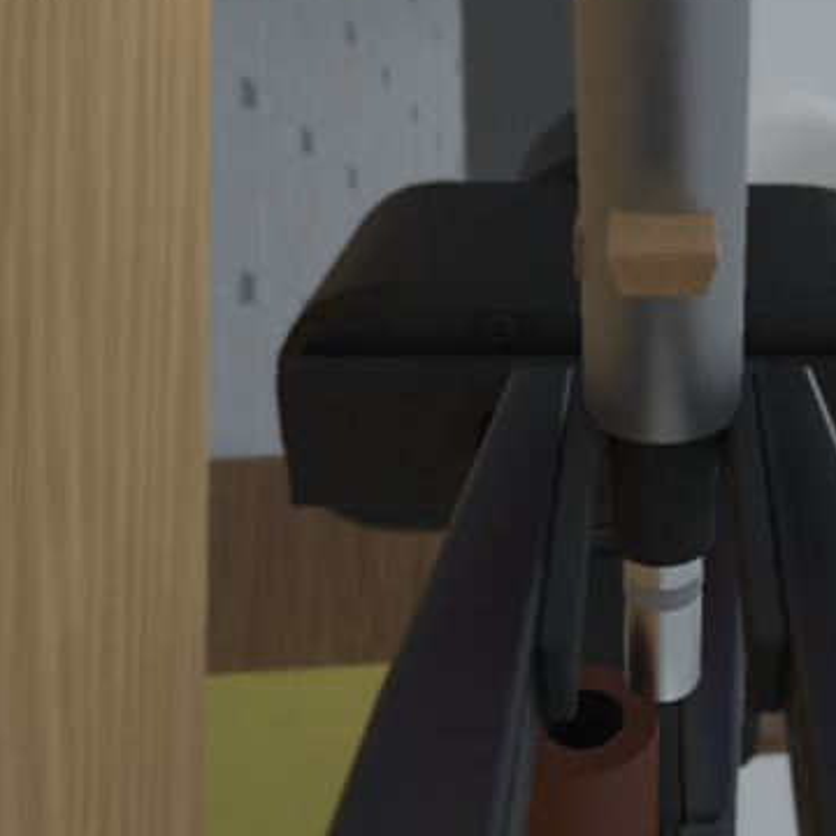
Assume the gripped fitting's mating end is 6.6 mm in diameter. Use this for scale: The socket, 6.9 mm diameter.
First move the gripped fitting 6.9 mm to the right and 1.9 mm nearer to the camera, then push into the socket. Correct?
No. That move goes the wrong way. Move the gripped fitting 6.9 mm to the left and 1.9 mm nearer to the camera. Then push it straight in.

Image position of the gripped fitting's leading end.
(662, 675)

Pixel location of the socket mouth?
(583, 718)

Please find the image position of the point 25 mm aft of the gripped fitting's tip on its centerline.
(662, 430)

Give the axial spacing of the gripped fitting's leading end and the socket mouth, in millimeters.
2.6

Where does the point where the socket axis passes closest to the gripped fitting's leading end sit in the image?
(582, 694)

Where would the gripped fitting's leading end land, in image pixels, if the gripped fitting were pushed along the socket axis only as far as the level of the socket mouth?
(662, 699)
